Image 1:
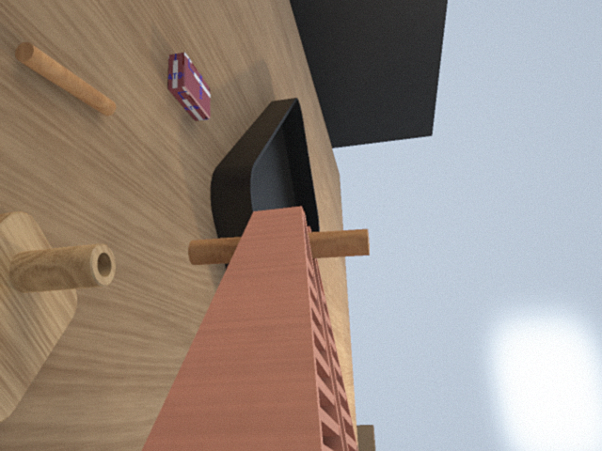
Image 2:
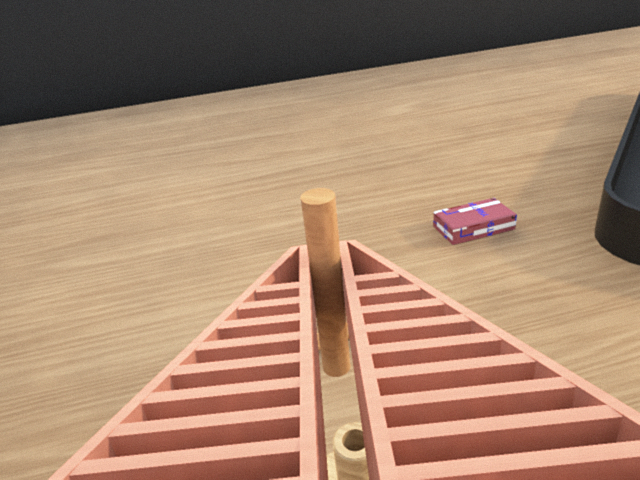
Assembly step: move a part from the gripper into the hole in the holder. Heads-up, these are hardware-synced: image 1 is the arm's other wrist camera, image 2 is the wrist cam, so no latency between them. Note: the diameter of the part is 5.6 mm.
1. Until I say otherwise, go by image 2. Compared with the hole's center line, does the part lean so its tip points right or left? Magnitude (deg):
0°
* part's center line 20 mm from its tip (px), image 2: (328, 289)
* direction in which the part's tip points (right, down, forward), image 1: [-0.98, 0.07, 0.19]
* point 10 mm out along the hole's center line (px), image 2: (352, 409)
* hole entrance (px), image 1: (104, 264)
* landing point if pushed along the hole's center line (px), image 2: (344, 441)
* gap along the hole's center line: 23.4 mm
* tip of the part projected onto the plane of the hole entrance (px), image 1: (98, 261)

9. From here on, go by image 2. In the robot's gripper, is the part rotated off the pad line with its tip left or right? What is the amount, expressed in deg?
0°
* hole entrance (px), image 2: (355, 440)
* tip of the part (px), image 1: (193, 252)

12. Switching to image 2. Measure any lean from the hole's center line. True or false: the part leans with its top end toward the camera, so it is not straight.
True

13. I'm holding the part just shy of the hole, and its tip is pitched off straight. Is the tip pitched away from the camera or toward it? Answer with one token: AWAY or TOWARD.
AWAY
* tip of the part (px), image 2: (336, 366)
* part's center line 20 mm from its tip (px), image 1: (279, 247)

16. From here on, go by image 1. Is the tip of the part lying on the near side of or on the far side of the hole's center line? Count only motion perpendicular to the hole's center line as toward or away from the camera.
near side

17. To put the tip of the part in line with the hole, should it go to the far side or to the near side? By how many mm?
2.2 mm to the far side
